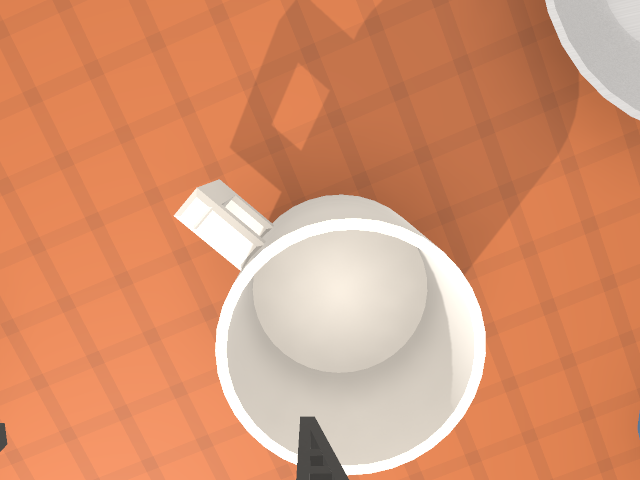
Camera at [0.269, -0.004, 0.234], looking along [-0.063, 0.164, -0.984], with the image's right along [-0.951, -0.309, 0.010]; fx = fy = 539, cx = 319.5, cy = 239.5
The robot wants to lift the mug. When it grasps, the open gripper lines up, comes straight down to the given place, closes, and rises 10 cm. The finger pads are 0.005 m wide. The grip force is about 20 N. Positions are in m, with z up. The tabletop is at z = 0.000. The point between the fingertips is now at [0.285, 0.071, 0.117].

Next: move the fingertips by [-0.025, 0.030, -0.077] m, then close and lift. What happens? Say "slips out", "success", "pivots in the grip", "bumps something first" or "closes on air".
bumps something first

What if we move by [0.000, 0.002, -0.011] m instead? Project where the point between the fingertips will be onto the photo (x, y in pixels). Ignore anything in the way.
[163, 415]

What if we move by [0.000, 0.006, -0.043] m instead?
[188, 377]

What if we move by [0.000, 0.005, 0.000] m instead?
[147, 450]
